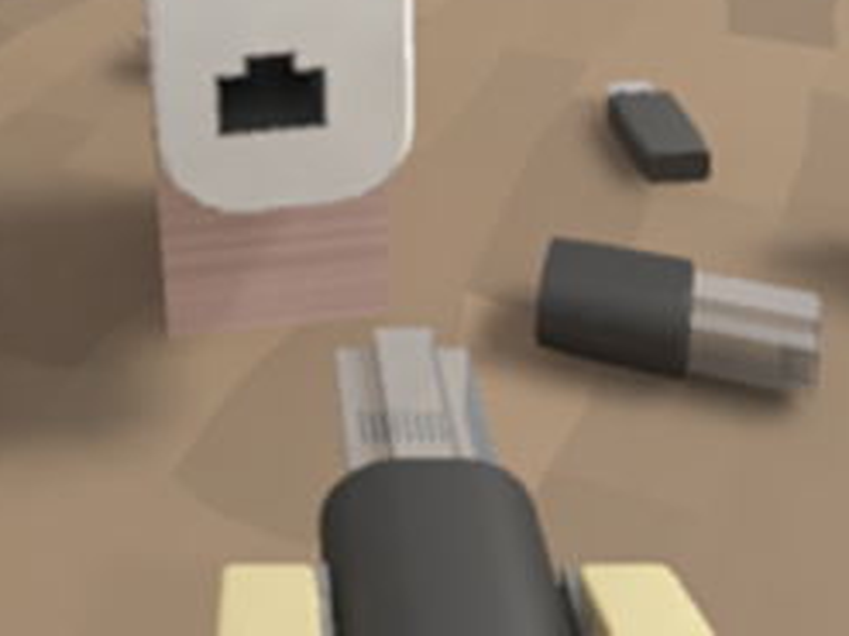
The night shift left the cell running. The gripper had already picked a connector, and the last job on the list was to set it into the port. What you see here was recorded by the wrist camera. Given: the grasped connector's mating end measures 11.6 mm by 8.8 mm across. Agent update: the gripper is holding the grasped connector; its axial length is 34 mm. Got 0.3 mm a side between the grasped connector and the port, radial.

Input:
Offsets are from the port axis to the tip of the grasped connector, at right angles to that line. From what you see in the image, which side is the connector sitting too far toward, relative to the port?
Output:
The right
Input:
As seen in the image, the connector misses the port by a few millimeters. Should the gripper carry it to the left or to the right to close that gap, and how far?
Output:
To the left, 4.9 mm
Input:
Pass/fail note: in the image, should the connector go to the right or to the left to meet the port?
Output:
To the left
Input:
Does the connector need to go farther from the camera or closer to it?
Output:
Closer to the camera, by 11.1 mm.
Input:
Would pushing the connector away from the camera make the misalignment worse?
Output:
Yes
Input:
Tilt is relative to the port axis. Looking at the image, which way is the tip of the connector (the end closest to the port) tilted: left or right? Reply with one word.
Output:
right
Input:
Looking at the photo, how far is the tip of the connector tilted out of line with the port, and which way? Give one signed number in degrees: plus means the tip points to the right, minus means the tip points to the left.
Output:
5°
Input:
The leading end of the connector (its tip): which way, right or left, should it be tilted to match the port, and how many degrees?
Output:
Left, 5°
